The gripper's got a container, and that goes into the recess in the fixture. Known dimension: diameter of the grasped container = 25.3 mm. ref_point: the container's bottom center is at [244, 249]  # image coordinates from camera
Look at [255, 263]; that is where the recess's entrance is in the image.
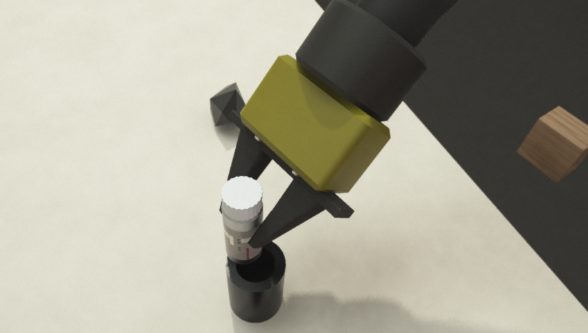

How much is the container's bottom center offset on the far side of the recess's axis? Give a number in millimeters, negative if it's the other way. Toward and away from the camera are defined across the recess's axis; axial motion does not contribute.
+10.5

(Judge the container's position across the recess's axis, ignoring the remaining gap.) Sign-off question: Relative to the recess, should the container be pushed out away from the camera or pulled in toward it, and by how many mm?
In toward the camera, 10.5 mm

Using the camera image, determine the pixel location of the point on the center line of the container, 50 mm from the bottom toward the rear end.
[242, 209]

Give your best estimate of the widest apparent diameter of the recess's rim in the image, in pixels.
39 px

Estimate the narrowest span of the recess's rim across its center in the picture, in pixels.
35 px

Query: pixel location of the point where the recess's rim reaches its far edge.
[255, 246]

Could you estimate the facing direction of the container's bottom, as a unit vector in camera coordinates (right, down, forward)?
[-0.06, 0.63, 0.77]

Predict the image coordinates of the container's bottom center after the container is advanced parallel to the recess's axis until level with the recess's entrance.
[244, 250]

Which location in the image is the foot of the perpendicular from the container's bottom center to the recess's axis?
[255, 262]
